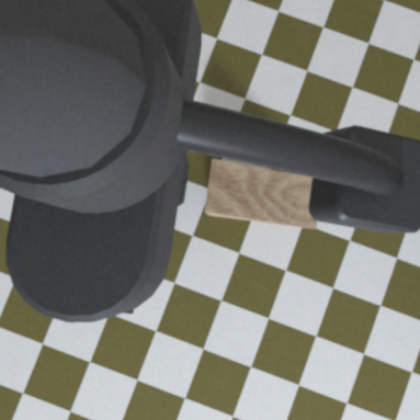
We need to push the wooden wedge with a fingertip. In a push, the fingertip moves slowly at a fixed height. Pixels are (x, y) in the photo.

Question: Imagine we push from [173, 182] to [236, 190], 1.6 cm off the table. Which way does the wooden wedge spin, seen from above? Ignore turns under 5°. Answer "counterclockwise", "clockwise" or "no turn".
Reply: no turn
